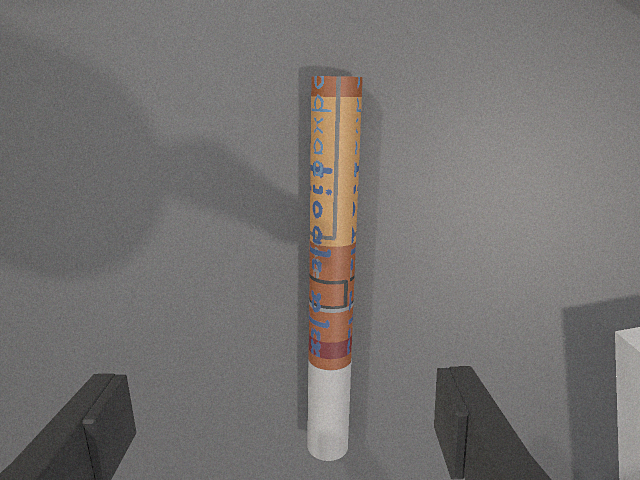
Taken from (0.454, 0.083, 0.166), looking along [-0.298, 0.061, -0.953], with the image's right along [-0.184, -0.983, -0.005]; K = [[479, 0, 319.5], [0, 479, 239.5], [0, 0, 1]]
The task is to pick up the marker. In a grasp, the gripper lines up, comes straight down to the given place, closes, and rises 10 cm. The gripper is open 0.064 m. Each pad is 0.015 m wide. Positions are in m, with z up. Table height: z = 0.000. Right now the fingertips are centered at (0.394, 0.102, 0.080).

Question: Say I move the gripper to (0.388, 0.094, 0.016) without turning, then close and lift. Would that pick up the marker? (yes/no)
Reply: no

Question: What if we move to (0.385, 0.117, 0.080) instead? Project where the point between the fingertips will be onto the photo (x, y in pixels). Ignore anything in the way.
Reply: (224, 445)

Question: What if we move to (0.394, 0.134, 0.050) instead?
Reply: (180, 350)

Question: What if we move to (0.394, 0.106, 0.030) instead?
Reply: (284, 302)
